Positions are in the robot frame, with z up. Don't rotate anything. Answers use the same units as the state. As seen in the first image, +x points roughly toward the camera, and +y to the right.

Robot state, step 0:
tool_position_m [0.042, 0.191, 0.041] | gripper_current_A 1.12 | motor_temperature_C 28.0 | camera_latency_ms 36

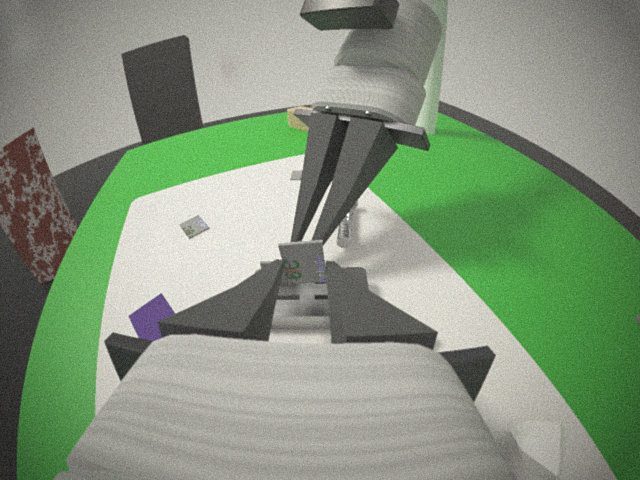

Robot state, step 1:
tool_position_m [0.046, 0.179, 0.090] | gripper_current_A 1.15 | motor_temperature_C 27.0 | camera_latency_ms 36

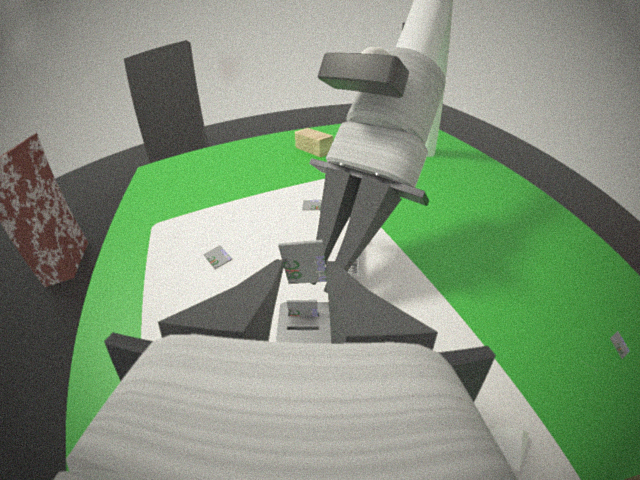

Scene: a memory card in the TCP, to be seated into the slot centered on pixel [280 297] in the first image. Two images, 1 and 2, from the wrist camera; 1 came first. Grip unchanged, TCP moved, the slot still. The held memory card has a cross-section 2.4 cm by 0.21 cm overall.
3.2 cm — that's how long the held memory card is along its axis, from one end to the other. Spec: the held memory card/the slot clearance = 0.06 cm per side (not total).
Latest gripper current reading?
1.15 A
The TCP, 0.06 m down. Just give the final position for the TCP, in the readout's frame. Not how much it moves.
[0.046, 0.179, 0.030]
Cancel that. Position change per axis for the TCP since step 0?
[0.004, -0.012, 0.049]
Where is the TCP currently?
[0.046, 0.179, 0.090]
